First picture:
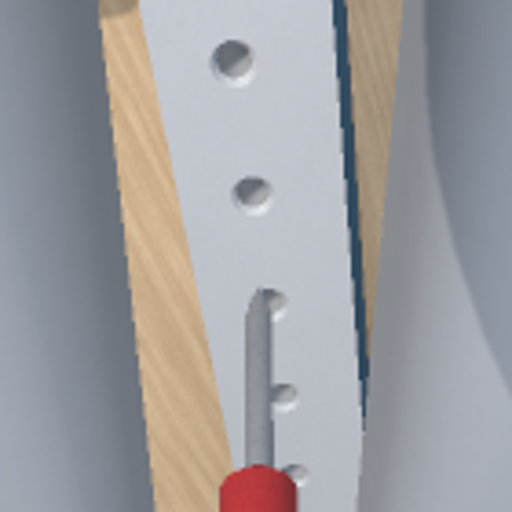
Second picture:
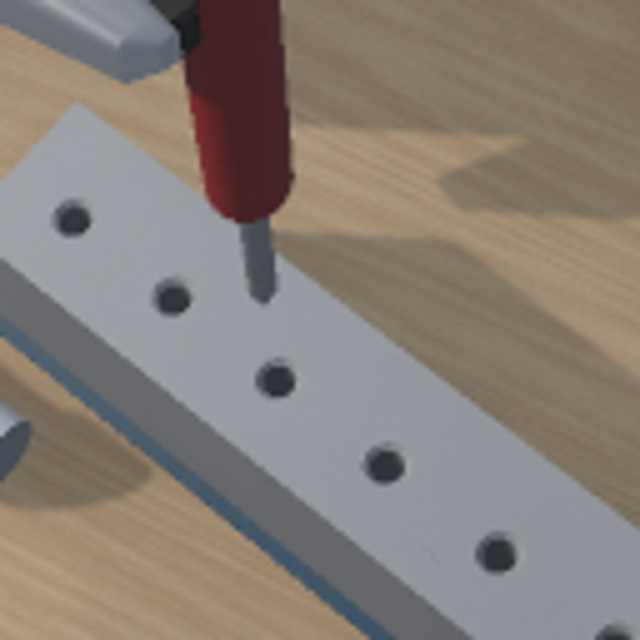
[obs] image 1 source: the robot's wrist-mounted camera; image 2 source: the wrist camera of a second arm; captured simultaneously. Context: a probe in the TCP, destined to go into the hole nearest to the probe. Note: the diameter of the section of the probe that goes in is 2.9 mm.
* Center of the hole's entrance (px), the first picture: [253, 196]
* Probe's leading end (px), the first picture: [259, 288]
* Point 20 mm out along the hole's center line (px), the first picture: [260, 313]
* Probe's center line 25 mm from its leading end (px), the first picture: [259, 466]
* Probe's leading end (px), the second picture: [264, 303]
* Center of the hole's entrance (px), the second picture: [278, 379]
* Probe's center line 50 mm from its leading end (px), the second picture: [233, 58]
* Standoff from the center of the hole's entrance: 17.3 mm
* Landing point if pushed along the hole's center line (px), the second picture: [272, 372]
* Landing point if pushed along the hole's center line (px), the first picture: [253, 188]
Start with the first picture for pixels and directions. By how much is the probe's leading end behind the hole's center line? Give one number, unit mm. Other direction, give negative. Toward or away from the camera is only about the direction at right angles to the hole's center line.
-1.1
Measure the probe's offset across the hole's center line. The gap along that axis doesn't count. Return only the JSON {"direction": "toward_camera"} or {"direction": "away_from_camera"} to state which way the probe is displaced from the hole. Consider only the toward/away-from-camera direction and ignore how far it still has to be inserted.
{"direction": "toward_camera"}
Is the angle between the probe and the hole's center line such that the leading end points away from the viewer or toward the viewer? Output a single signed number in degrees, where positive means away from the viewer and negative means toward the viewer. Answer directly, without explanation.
-2
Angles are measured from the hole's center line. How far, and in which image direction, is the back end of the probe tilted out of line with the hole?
2° to the left
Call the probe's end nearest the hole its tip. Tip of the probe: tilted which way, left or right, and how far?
2° to the right
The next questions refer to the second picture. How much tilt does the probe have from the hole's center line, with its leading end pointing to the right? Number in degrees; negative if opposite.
0
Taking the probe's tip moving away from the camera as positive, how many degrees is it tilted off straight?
3°
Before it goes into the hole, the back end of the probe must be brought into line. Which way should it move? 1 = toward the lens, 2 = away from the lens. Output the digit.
2
